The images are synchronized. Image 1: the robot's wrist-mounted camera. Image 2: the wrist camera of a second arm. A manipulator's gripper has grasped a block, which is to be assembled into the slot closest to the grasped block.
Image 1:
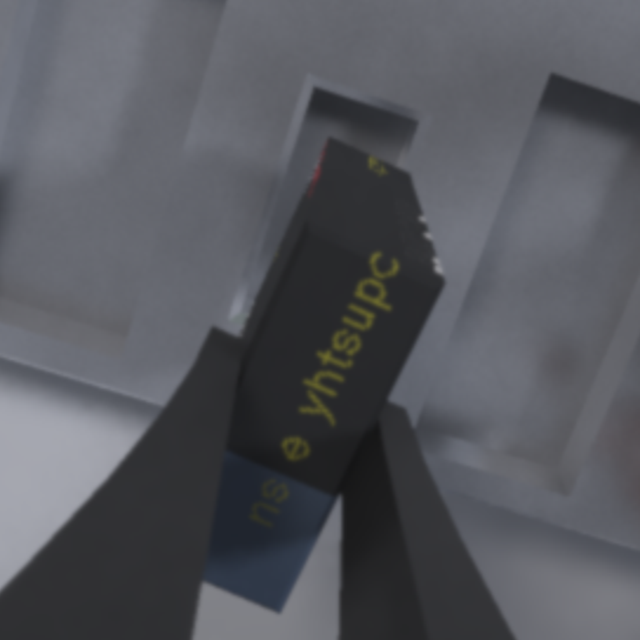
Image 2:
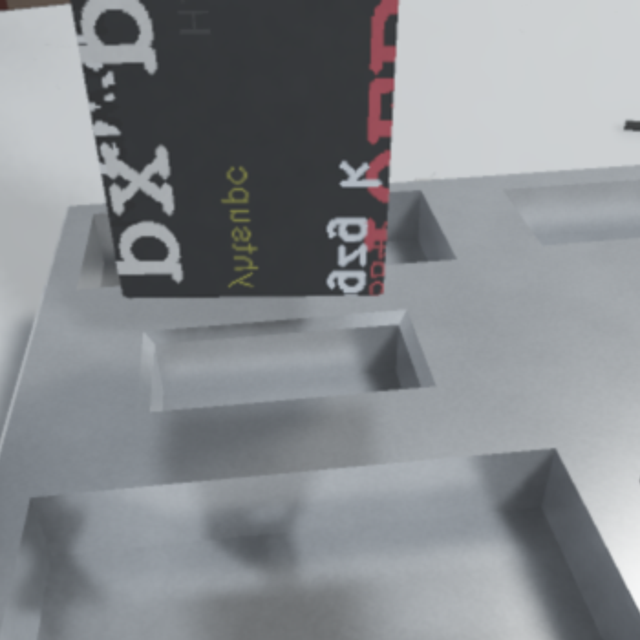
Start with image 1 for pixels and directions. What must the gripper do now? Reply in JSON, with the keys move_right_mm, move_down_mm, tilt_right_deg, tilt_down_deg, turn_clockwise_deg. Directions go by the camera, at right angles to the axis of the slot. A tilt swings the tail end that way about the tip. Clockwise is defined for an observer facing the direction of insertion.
{"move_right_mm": 1.4, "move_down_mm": -3.4, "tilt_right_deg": 2, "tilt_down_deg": 2, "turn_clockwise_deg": -6}
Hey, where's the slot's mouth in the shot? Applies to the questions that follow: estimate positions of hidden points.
(327, 221)
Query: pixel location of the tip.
(320, 258)
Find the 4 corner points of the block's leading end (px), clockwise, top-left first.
(331, 141), (403, 174), (310, 369), (241, 339)
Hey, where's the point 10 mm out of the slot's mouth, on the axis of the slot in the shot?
(327, 232)
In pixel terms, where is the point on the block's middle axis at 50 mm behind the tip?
(307, 335)
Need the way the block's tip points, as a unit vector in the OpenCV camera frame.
[0.03, -0.24, 0.97]
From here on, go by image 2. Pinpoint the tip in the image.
(255, 277)
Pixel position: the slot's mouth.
(281, 357)
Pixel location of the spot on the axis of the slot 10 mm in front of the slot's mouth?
(279, 311)
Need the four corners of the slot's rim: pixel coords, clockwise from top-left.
(153, 336), (399, 315), (422, 380), (148, 405)
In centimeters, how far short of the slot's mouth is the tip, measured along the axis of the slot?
1.7 cm
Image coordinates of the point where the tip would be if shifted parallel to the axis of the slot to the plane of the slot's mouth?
(262, 358)
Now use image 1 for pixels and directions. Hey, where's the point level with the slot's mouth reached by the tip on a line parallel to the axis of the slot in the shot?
(321, 237)
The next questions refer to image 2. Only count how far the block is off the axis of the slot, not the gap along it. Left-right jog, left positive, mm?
-4 mm
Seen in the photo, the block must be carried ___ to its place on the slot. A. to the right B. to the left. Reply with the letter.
A
